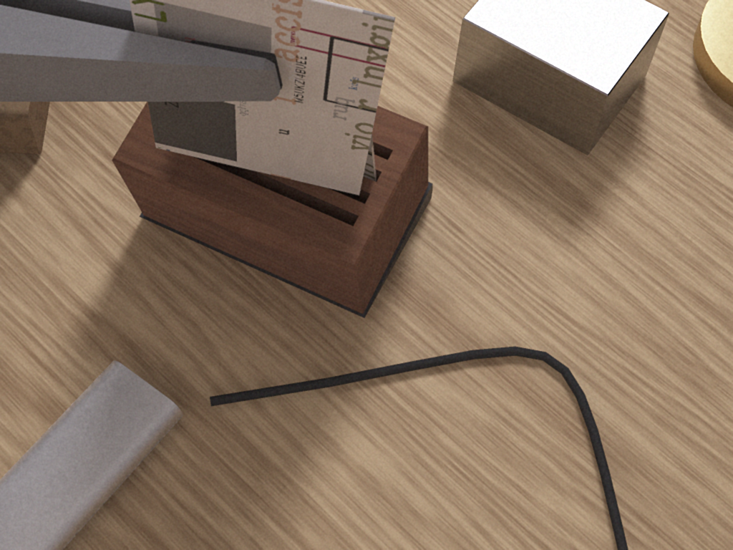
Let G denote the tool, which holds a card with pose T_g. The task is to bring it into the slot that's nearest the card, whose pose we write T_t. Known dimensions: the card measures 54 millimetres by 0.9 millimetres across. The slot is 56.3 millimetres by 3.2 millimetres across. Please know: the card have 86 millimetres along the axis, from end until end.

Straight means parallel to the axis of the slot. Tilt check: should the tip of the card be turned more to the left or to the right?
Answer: right

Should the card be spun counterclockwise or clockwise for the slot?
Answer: Clockwise

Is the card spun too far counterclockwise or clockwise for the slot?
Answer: Counterclockwise

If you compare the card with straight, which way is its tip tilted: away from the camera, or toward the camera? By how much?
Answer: Away from the camera, 3 degrees

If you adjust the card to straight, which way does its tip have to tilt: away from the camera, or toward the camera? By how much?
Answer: Toward the camera, 3 degrees

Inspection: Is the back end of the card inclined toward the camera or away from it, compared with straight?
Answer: The back end is inclined 3° toward the camera.
